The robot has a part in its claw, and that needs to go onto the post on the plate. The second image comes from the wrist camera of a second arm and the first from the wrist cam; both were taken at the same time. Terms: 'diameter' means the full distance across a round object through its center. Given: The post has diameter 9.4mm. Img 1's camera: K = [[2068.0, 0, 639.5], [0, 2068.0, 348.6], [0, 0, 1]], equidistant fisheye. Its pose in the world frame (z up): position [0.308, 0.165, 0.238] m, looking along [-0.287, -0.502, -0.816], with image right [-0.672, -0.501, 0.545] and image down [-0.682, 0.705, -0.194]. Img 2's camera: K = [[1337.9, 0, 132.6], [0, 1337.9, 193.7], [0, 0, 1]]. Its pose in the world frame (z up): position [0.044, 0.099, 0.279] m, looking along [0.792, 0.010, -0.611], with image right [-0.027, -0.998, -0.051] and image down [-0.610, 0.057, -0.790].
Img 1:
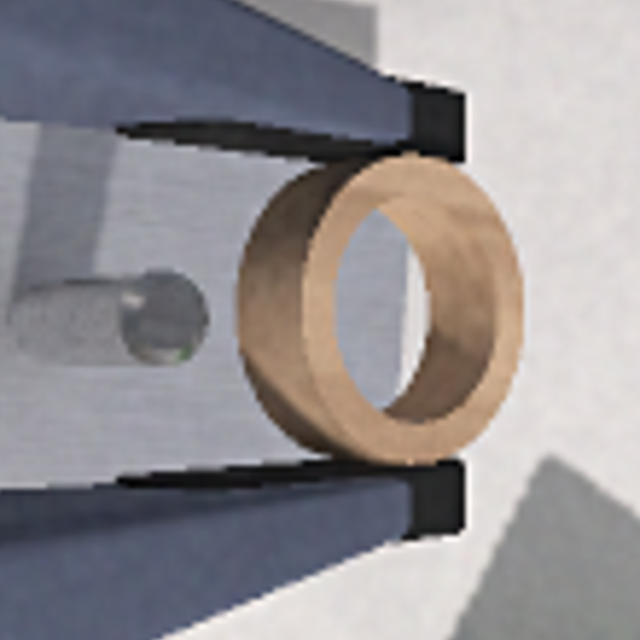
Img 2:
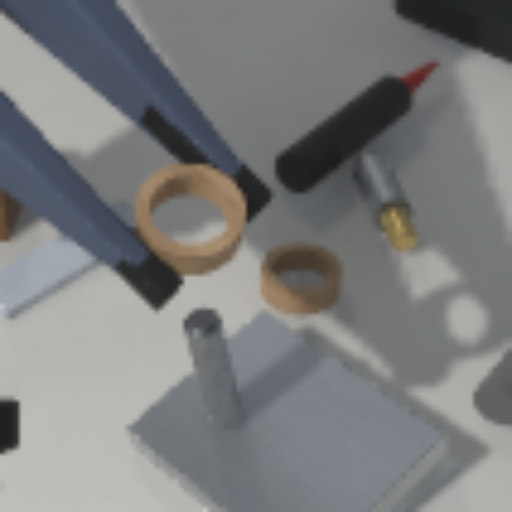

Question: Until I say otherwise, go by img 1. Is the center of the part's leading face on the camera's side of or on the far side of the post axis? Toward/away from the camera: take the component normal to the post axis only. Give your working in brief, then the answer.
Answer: Img 1: leading end at x=348, y=311, post at x=169, y=318
Img 2: leading end at x=188, y=229, post at x=201, y=318
Let g be the gap along the axis, d the offset away from img 1's camera, and s the offset downward in img 1
s ≈ 0.0 mm
In img 1 it looks 14.8 mm out along the axis: 0.34 g + 0.94 d = 14.8
In img 2 it looks 20.2 mm out along the axis: 0.64 g - 0.59 d - 0.49 s = 20.2
Solving: g = 34.6 mm, d = 3.2 mm
Answer: Far side

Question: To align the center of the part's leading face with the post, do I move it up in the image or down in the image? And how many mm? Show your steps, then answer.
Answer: Leading end at x=348, y=311, post at x=169, y=318
Gap along the axis ≈ 34.4 mm
Pushed straight on, it lands at x=201, y=316
Its miss has a component of 0.5 px up in the image
Scale that way ≈ 10.33 px/mm
Offset = 0.5 / 10.33 = 0.0 mm
Answer: 0.0 mm

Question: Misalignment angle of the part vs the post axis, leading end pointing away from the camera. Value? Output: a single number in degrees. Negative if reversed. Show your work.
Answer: Leading end at x=348, y=311
10 mm back along its center line: x=433, y=309
If it were straight, that would be at x=402, y=309
The difference has a component of 33.4 px away from the camera
At about 11.38 px/mm, that's 33.4 / 11.38 = 2.9 mm
Its back end leans asin(2.9 / 10) = 17° that way, so its leading end points towards the camera
Answer: -17

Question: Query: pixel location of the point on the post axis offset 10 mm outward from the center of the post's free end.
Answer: x=205, y=317

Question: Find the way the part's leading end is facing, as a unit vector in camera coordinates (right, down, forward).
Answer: [-0.76, 0.00, 0.64]

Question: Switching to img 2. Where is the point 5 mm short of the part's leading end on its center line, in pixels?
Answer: x=189, y=217

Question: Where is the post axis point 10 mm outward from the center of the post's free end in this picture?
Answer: x=194, y=292

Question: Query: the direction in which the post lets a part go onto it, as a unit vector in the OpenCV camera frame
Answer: [0.20, 0.69, 0.70]

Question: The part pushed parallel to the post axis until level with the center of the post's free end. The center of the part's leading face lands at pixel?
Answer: x=212, y=324

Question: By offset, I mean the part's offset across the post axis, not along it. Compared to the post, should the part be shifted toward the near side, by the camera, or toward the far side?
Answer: Toward the far side, 2.6 mm.

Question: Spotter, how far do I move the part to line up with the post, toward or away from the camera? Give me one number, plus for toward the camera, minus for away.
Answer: -2.6 mm
